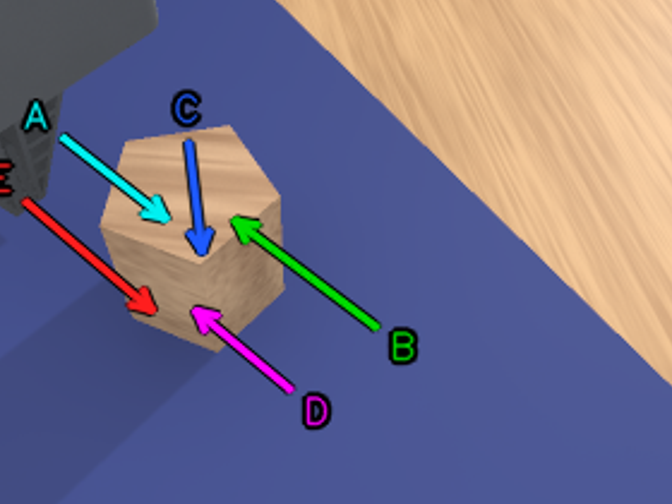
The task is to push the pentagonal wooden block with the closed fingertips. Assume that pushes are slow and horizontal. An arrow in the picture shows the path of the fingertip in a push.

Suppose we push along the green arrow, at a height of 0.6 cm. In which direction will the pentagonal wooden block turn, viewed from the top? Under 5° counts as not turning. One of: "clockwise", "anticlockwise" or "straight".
anticlockwise
